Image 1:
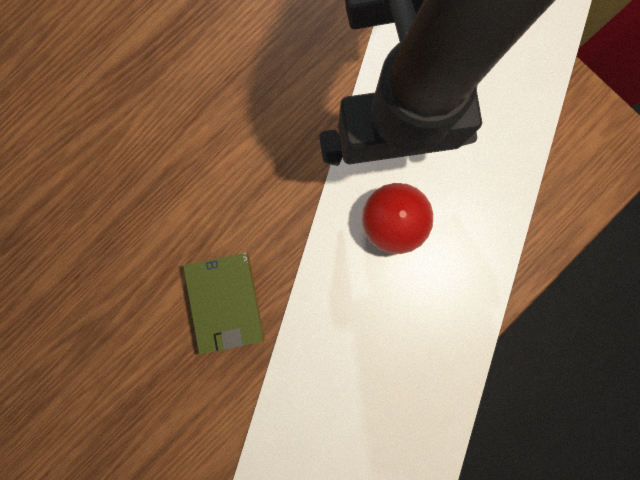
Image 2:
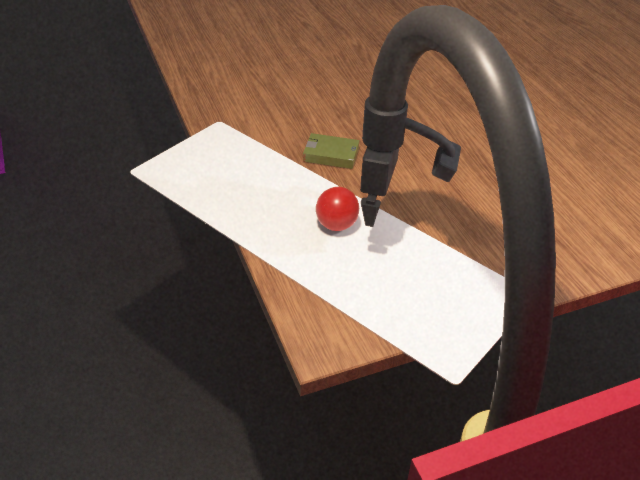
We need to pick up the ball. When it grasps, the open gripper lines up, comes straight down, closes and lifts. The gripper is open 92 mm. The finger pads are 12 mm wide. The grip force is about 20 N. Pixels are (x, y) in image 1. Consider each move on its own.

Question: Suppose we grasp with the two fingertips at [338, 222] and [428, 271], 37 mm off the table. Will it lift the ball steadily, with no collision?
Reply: No

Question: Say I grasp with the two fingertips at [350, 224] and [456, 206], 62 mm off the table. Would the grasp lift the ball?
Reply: No

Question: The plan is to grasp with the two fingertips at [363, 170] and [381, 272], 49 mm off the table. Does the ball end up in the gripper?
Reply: No

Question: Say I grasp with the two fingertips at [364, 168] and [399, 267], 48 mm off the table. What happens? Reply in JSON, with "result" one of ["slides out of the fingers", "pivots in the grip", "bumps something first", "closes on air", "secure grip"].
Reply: {"result": "slides out of the fingers"}

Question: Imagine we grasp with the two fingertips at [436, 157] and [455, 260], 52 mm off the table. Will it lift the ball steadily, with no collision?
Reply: No.

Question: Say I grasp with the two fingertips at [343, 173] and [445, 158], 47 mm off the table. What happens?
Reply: The fingers miss it, and close on air.

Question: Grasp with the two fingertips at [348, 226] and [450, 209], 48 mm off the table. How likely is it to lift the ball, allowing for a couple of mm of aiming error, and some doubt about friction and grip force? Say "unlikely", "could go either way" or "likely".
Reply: could go either way
